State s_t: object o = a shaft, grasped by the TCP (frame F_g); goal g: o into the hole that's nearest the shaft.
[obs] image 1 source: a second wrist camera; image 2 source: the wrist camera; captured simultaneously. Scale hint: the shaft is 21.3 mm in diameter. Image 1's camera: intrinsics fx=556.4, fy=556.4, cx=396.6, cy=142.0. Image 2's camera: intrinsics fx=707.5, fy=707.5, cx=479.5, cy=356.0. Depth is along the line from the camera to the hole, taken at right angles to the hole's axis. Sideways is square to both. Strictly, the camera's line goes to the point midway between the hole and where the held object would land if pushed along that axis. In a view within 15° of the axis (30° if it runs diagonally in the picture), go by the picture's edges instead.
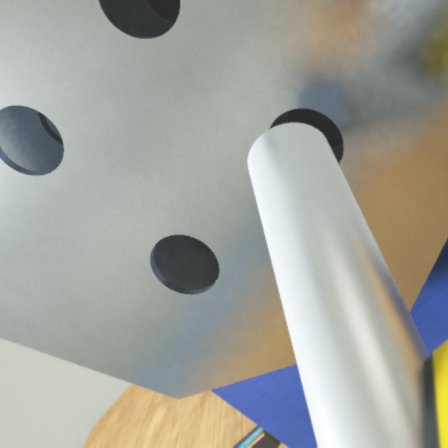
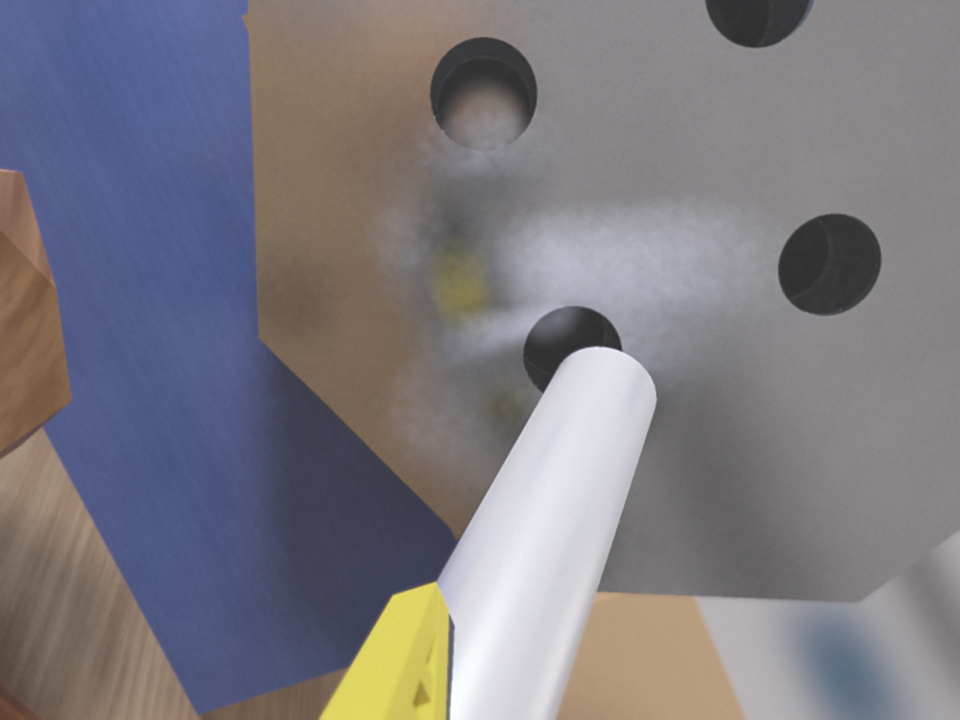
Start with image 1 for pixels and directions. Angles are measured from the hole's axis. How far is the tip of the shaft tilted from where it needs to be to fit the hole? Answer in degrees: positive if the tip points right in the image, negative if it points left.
-27°

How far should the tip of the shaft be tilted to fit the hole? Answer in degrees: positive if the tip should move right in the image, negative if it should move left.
+27°

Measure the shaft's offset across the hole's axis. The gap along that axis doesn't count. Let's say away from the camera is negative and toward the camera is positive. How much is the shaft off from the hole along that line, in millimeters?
+4.6 mm

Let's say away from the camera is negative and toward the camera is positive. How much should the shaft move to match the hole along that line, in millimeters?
-4.6 mm
